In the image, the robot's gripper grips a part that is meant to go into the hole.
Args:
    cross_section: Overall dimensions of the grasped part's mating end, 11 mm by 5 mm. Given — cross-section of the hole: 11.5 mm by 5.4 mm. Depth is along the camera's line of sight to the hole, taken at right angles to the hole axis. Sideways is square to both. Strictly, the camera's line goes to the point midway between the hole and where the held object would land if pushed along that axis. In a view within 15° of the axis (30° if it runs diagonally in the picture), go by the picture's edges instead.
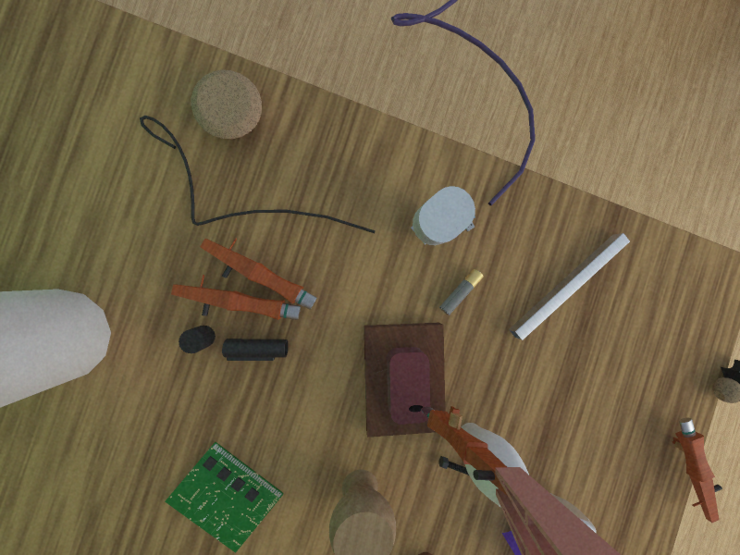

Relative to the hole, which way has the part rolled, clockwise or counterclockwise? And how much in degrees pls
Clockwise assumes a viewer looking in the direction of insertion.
Clockwise, 15°
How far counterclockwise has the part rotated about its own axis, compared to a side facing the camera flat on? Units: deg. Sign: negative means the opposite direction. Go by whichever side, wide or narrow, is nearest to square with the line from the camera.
29
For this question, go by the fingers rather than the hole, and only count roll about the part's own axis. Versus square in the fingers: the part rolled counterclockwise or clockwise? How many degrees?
Clockwise, 16°
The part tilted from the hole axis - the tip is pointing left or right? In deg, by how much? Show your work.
Tip at [427, 410]
50 mm back along its center line: [474, 452]
If it were straight, that would be at [455, 456]
The difference has a component of 18.7 px right
At about 1.85 px/mm, that's 18.7 / 1.85 = 10.1 mm
Its rear end leans asin(10.1 / 50) = 12° that way, so its tip points left
Final answer: Left, 12°
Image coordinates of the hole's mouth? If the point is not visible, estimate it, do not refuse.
[416, 408]
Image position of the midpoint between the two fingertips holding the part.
[507, 481]
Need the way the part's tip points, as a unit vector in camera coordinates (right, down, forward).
[-0.30, 0.01, 0.95]
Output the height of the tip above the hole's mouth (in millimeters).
9.4 mm
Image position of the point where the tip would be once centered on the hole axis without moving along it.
[419, 414]
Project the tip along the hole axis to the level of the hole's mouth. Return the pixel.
[423, 403]
